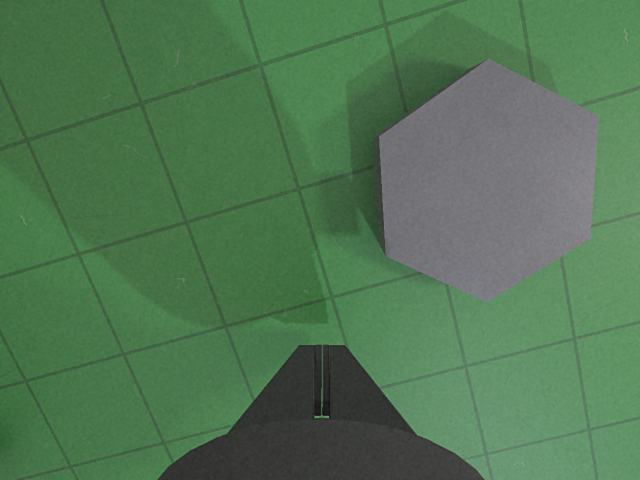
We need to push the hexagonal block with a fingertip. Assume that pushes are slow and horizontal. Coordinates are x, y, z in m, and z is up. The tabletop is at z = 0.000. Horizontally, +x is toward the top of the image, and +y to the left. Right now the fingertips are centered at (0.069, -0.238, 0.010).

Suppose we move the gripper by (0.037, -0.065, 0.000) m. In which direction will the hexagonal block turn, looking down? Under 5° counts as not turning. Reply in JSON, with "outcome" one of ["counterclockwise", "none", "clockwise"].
{"outcome": "counterclockwise"}

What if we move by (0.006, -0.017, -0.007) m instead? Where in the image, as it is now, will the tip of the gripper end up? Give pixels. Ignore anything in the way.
(365, 327)

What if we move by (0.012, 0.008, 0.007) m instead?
(298, 329)

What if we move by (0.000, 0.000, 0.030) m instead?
(322, 401)

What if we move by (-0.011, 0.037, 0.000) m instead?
(224, 376)
